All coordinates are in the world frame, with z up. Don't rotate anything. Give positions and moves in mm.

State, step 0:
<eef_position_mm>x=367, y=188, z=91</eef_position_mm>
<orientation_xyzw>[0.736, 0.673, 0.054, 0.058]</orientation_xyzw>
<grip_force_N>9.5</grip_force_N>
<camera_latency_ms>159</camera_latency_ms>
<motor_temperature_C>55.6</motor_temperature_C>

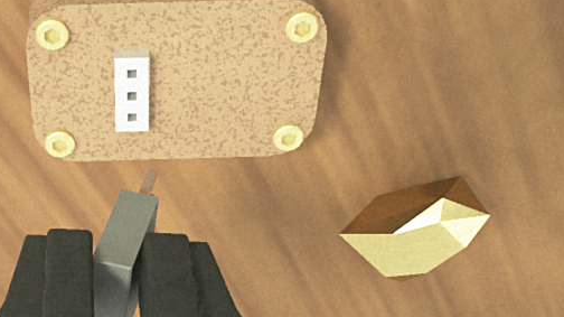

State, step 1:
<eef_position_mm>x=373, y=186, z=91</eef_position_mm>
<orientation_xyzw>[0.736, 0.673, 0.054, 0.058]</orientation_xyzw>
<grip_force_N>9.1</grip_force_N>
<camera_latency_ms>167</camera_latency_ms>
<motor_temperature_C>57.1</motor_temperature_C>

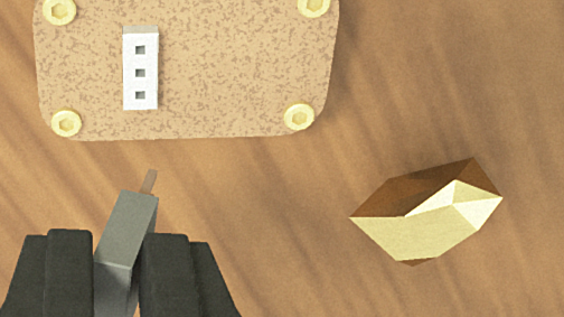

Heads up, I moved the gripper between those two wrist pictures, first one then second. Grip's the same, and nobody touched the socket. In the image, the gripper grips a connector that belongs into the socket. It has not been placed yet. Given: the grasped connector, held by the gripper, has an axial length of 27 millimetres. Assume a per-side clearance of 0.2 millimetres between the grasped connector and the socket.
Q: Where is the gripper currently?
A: x=373, y=186, z=91
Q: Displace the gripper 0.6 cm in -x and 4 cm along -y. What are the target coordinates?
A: x=367, y=146, z=91
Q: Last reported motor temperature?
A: 57.1 C
